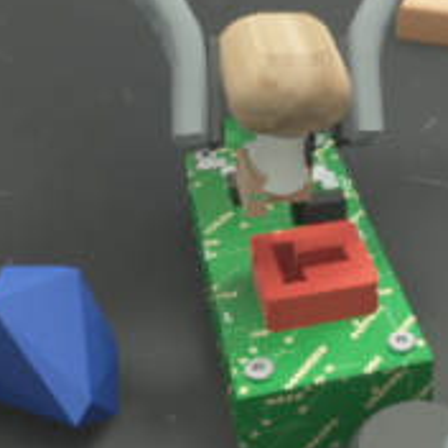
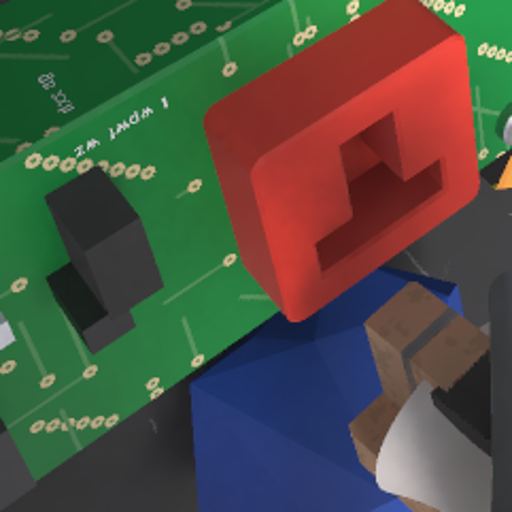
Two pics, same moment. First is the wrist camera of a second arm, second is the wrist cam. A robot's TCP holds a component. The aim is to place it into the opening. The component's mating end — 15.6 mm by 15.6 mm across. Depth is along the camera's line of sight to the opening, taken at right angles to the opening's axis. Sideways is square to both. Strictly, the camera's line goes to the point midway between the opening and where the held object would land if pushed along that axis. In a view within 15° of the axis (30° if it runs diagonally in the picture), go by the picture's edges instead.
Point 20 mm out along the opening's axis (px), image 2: (507, 311)
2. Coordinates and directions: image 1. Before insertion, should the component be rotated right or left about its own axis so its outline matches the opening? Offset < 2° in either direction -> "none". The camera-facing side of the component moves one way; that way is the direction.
none
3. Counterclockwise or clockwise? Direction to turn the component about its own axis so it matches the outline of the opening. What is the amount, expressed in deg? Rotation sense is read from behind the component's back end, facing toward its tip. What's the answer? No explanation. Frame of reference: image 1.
0°
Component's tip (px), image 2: (400, 351)
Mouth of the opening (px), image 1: (312, 257)
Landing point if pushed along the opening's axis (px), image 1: (277, 243)
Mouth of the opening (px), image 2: (378, 182)
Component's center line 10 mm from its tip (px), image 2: (474, 412)
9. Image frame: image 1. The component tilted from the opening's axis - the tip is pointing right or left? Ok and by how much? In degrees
6° left
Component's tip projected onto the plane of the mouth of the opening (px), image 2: (324, 266)
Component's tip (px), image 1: (274, 195)
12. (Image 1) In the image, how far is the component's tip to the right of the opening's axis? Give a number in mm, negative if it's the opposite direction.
-7.7
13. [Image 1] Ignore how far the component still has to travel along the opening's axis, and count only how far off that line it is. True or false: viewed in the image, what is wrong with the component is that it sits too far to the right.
False
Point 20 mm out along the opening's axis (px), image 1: (308, 181)
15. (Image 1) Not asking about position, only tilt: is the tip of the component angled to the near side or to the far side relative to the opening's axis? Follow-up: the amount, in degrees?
5° to the far side
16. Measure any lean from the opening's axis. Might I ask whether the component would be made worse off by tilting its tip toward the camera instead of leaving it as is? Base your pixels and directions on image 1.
No
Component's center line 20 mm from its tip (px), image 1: (279, 121)
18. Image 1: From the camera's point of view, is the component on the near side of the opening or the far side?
The far side.
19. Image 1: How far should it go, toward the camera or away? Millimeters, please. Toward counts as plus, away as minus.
+6.6 mm
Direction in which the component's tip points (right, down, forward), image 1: [-0.13, 0.85, 0.51]
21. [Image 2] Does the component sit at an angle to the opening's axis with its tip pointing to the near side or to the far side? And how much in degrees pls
3° to the far side
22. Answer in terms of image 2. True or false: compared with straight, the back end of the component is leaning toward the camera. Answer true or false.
true
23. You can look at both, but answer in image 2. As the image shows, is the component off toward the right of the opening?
No
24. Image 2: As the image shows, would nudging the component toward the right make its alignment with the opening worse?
No
